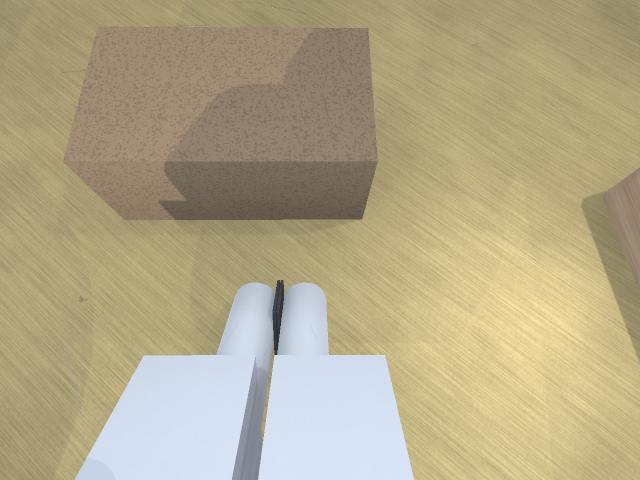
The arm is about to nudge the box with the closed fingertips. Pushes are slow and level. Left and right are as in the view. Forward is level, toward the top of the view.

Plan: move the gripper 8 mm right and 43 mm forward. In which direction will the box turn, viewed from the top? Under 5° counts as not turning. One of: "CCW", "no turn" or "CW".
CCW
